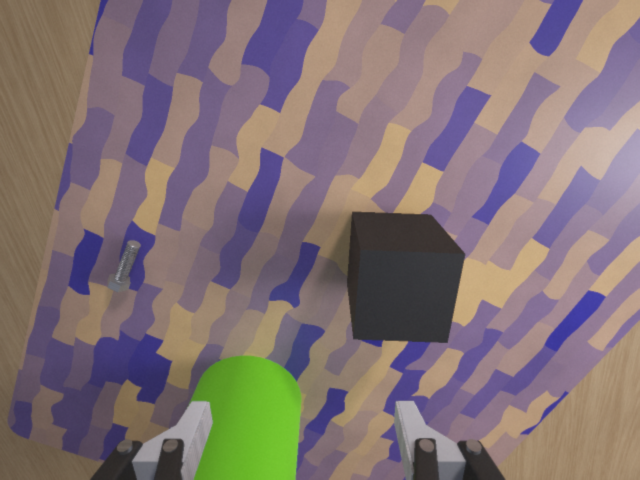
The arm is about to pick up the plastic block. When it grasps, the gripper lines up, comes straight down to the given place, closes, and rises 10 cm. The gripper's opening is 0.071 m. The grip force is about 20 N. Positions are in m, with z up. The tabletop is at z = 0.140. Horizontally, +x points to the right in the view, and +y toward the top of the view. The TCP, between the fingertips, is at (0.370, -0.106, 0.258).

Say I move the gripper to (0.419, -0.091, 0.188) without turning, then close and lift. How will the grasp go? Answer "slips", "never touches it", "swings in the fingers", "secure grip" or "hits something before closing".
secure grip
